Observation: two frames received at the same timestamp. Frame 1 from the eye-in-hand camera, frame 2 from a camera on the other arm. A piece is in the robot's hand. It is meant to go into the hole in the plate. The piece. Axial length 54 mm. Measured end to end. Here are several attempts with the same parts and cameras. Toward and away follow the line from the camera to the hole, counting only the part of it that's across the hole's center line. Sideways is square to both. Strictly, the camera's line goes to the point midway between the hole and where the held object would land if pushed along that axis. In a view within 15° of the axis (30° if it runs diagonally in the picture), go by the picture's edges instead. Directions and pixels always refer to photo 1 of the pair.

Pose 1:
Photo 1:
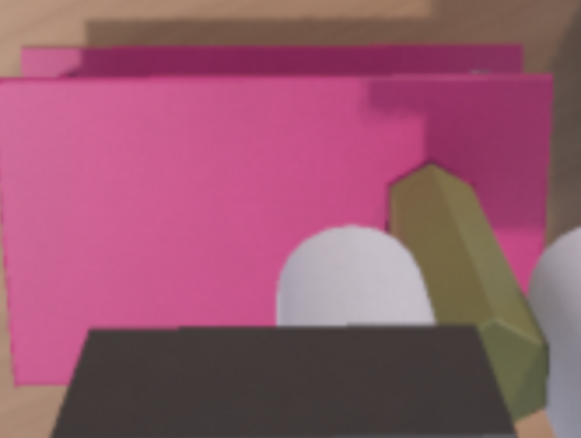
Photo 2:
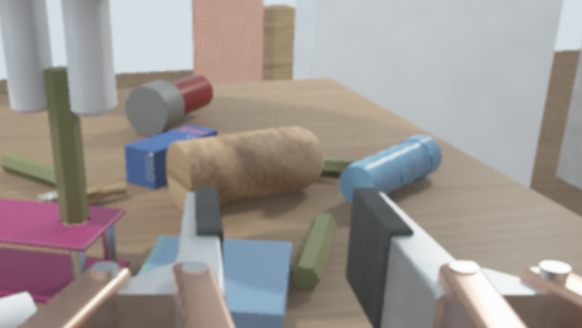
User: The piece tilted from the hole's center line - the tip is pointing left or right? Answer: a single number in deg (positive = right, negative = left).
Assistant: 0
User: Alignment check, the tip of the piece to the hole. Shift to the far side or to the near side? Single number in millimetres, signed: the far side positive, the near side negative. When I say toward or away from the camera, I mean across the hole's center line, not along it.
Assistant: 0.0

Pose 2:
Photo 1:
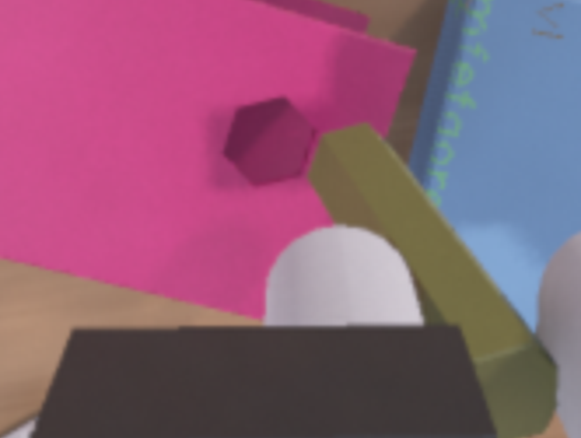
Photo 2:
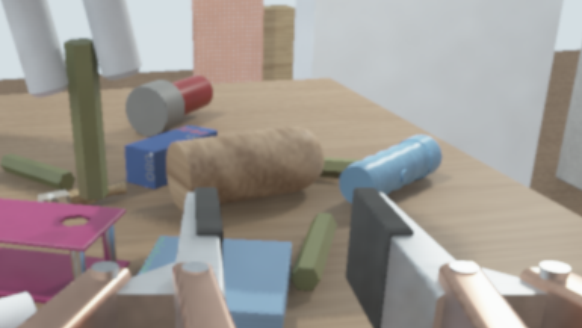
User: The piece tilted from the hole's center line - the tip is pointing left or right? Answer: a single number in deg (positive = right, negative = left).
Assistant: -1
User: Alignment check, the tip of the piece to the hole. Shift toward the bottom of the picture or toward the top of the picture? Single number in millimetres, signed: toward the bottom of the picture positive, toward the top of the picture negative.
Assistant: -0.5

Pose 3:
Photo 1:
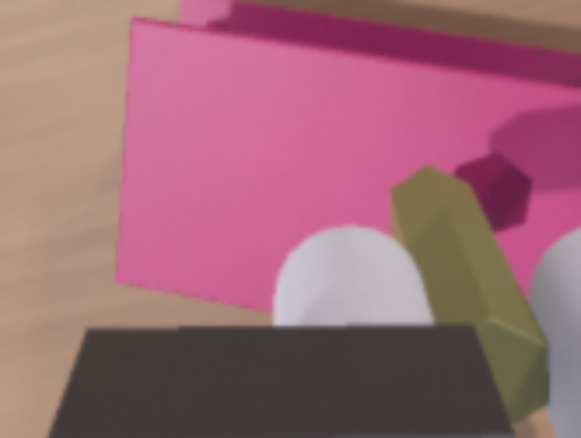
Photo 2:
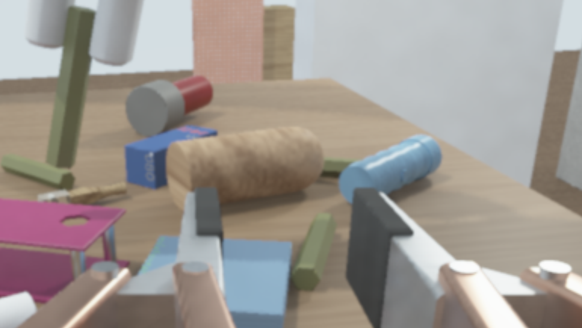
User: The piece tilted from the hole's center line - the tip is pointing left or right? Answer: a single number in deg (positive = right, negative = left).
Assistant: -13
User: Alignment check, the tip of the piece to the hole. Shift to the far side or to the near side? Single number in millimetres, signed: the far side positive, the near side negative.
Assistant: 1.5

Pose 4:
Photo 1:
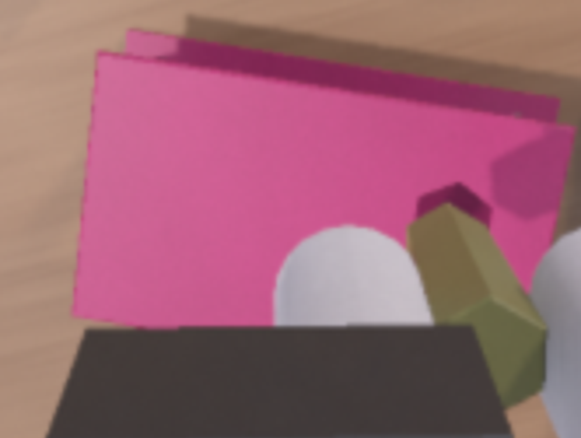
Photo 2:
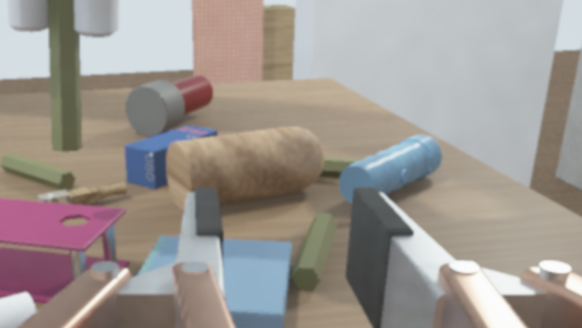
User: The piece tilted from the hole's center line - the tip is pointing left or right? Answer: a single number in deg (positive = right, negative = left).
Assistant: -3
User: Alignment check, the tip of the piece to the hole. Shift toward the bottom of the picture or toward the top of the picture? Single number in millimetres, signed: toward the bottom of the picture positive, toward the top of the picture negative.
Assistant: 3.7
